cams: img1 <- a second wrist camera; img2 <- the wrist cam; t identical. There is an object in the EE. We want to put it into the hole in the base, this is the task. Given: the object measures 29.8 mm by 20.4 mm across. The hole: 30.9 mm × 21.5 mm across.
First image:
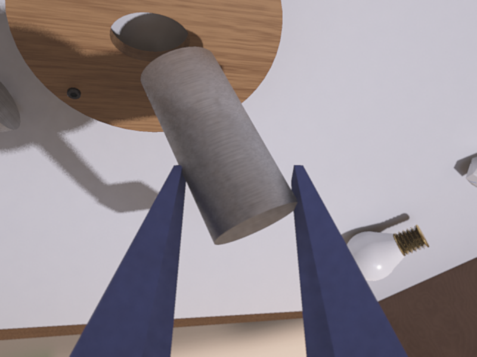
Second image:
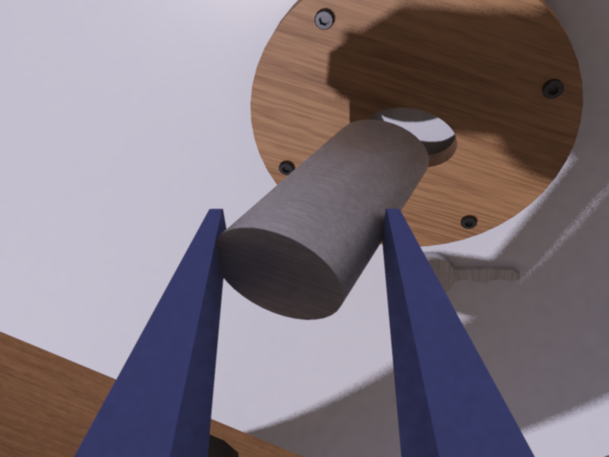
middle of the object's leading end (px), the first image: (178, 69)
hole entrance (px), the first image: (151, 38)
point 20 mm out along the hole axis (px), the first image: (153, 71)
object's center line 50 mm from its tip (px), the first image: (234, 178)
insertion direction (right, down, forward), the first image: [-0.18, -0.81, 0.56]
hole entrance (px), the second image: (410, 138)
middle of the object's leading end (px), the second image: (380, 153)
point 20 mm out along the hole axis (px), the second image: (408, 174)
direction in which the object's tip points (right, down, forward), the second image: [0.43, -0.47, 0.77]
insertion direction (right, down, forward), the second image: [0.18, -0.66, 0.73]
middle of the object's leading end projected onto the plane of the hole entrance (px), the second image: (383, 125)
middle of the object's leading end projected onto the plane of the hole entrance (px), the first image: (175, 45)

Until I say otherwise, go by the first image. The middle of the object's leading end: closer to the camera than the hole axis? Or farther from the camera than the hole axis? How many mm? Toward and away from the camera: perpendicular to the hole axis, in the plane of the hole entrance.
farther, 3.1 mm

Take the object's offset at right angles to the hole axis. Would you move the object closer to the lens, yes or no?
Yes

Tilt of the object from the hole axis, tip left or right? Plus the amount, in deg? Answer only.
left, 16 degrees

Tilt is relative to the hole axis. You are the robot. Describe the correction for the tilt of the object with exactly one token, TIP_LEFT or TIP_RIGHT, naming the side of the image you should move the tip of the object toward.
TIP_RIGHT

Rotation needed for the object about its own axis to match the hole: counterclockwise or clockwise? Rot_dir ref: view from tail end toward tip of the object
clockwise

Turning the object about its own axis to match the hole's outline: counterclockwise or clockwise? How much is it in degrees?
clockwise, 12 degrees

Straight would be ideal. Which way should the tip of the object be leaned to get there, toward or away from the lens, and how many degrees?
Away from the lens, 9°

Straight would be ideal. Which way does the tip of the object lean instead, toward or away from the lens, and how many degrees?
Toward the lens, 9°

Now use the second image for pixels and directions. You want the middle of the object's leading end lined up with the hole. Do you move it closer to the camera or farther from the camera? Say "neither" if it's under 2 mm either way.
farther

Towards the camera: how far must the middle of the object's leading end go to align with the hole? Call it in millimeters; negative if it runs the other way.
-4.3
